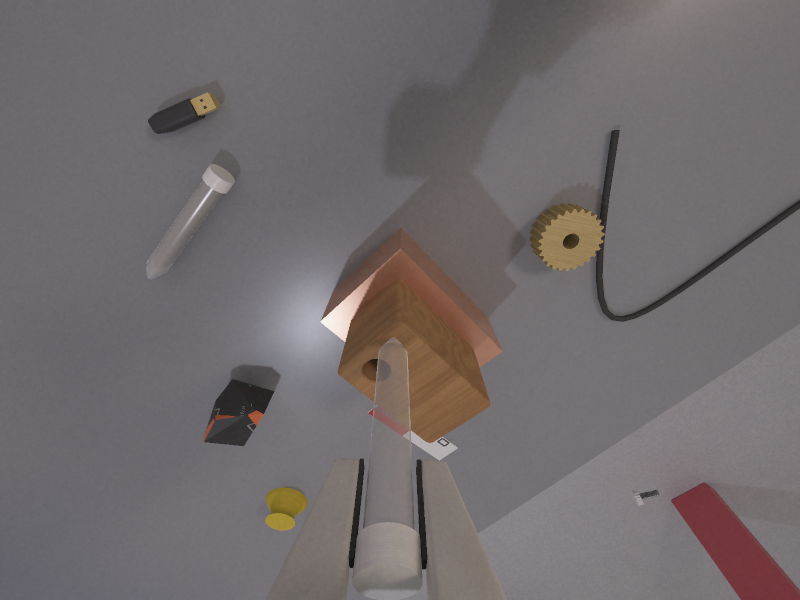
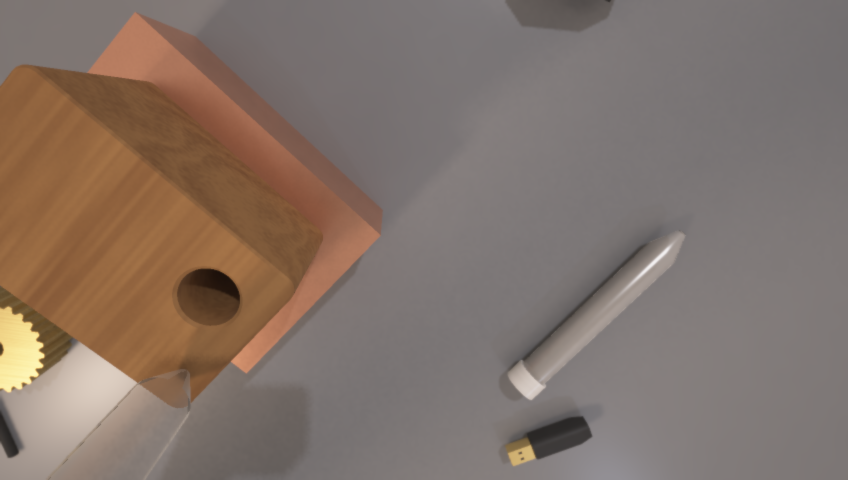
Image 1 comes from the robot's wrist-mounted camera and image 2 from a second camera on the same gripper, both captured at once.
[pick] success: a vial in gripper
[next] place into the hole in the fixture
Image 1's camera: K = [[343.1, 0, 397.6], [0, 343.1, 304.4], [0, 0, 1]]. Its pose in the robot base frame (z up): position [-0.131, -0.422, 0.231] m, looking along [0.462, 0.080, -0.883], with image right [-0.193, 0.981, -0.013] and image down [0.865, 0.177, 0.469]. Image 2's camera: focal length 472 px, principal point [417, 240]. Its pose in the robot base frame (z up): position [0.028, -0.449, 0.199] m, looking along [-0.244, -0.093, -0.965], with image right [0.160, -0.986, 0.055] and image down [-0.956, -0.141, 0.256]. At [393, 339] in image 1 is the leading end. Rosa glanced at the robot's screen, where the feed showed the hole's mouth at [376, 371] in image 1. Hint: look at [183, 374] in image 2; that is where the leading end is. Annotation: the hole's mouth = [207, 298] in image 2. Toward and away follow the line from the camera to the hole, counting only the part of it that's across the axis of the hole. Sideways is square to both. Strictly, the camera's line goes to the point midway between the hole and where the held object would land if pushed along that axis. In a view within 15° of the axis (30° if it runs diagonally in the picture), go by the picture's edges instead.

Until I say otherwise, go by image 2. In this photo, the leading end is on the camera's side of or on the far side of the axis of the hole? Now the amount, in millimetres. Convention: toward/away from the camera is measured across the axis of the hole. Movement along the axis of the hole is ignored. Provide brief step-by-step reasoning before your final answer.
Image 2: leading end at [183, 374], hole at [207, 298]
Image 1: leading end at [393, 339], hole at [376, 371]
Let g be the gap along the axis, d the offset away from image 2's camera, and s the offset to the right in image 2
s ≈ 7.4 mm
In image 2 it looks 16.7 mm out along the axis: 0.49 g + 0.87 d - 0.05 s = 16.7
In image 1 it looks -15.4 mm out along the axis: 0.63 g - 0.61 d - 0.48 s = -15.4
Solving: g = 0.1 mm, d = 19.6 mm
=> Far side, 19.6 mm

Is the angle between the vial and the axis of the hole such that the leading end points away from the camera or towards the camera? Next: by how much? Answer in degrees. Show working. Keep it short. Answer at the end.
If it were straight, the vial would be seen about 37° from end-on
It's seen about 38° from end-on
Its rear end leans 38 - 37 = 1° away from the camera, so its leading end points towards the camera
=> Towards, 1°
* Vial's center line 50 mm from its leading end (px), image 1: [391, 419]
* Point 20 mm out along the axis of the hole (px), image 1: [373, 399]
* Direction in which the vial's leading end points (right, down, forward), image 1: [0.00, -0.46, 0.89]
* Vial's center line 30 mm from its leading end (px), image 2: [110, 464]
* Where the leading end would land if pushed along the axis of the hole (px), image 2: [183, 374]
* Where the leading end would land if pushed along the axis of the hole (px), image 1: [393, 339]

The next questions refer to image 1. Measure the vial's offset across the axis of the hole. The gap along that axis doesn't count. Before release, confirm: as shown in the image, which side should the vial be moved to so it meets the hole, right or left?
Left

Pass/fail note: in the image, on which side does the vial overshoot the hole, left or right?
Right
